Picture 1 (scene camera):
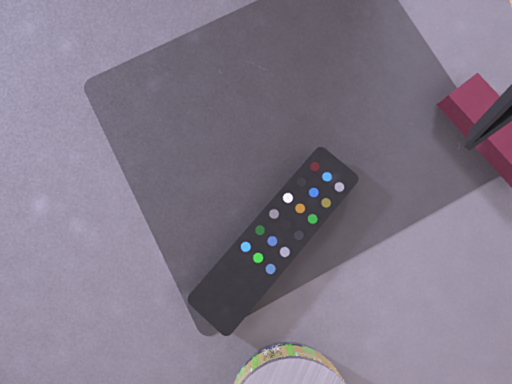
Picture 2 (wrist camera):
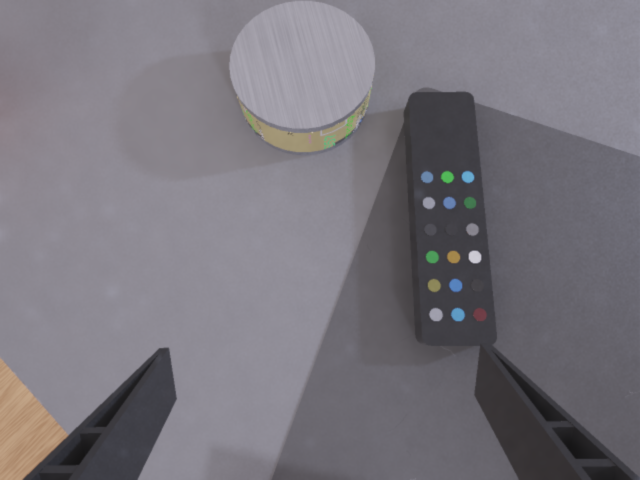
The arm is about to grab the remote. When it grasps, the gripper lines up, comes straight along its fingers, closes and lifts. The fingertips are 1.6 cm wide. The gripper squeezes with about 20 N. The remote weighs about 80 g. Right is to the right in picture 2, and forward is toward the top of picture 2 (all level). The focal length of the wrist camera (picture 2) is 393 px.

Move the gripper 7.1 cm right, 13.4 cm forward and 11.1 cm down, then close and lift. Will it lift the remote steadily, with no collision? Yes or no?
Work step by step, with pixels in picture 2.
Open fingertips: (372, 125) and (505, 123)
Their height above the table: 1.4 cm
Way in: clear.
The fingers overlap it by 0.8 cm from their tips.
Width at the pads: 3.9 cm
Once gripped, the pads press on it head-on.
Weight: about 80 g
Center of mass: (445, 213)
The pads can hold that.
Answer: Yes

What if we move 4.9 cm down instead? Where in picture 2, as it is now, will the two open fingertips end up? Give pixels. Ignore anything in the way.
(219, 359) and (429, 356)

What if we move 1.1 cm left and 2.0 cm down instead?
(161, 366) and (418, 363)
